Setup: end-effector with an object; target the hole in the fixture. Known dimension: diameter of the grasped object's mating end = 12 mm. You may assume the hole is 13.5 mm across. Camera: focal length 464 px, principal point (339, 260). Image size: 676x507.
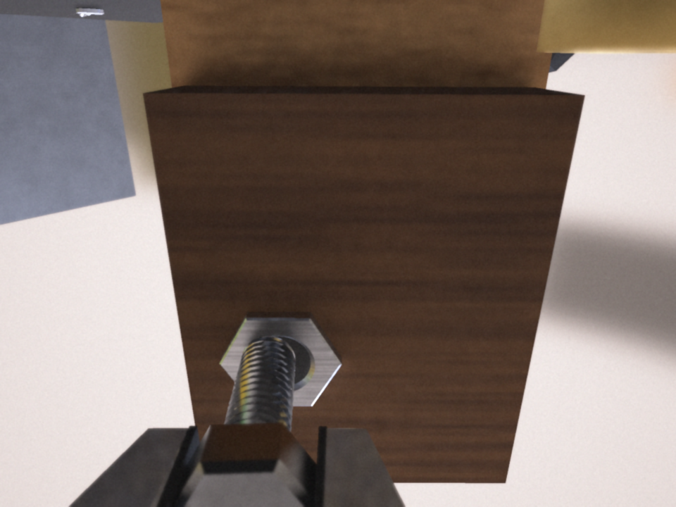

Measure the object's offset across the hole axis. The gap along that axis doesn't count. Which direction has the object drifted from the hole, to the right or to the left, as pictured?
It has drifted to the left.
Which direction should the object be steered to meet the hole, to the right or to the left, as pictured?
It should be steered to the right.
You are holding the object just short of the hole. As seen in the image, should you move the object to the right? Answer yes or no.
Yes
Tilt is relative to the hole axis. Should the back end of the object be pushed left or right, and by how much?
Left, 2°
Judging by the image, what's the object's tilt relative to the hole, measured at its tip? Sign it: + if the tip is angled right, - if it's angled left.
-2°
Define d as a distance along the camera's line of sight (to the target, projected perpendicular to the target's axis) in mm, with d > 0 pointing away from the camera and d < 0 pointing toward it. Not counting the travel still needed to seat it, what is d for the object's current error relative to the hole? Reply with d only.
-1.6
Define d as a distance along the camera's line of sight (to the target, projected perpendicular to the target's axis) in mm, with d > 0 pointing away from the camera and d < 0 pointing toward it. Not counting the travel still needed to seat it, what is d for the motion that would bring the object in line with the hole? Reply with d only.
1.6
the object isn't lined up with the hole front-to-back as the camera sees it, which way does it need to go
back, away from the camera
